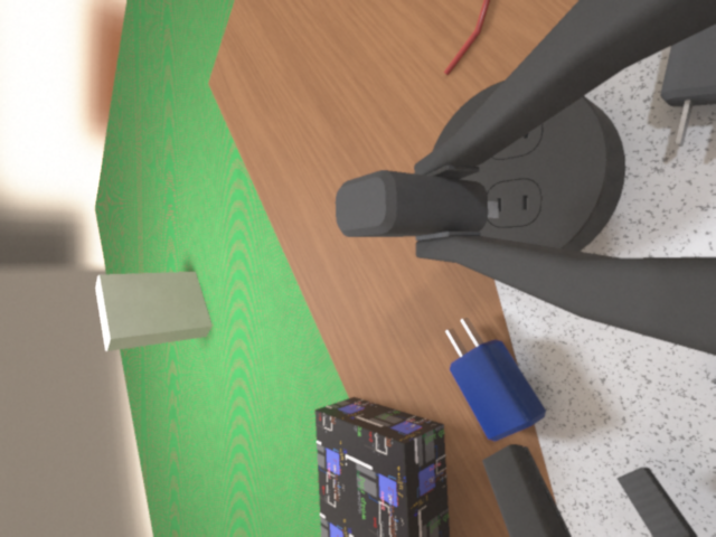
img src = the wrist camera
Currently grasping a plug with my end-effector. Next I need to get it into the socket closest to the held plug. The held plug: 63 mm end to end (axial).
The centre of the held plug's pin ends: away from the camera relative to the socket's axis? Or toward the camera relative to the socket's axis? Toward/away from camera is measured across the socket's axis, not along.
Toward
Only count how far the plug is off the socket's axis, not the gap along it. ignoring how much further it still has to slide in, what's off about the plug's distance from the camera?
it's too close
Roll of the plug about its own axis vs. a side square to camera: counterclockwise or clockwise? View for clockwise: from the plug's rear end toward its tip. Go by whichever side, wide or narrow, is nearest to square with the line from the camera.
Counterclockwise
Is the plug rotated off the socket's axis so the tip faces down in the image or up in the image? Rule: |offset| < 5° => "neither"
neither
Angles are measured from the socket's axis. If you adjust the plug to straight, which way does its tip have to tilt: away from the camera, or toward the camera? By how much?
Away from the camera, 6 degrees
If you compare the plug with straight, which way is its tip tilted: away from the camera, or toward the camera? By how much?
Toward the camera, 6 degrees
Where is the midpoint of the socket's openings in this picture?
x=511, y=203
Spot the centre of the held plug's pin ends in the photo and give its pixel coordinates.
x=483, y=212
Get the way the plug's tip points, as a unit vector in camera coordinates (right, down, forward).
[0.81, -0.05, 0.59]
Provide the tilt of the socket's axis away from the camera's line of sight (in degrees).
27°
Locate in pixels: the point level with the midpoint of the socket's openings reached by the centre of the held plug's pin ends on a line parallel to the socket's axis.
x=523, y=217
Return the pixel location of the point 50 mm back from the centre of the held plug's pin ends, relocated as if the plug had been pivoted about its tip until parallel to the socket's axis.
x=401, y=201
